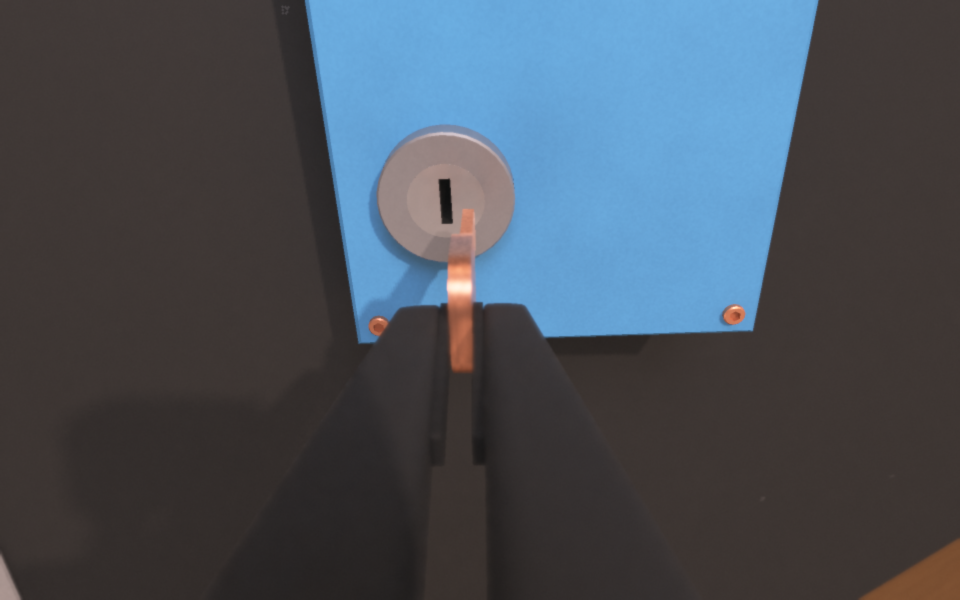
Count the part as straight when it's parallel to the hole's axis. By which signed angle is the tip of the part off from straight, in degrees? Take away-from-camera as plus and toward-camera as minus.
+3°
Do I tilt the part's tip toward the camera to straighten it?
Yes.
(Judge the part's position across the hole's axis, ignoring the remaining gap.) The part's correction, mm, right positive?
-4.8 mm
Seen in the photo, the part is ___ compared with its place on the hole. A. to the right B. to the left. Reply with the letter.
A
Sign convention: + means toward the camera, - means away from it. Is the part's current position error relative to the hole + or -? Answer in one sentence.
The error is -.
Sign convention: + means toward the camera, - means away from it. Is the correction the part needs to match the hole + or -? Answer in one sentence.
The correction is +.
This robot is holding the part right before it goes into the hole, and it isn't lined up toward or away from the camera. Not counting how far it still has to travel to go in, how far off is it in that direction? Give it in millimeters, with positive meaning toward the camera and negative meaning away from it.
-1.3 mm
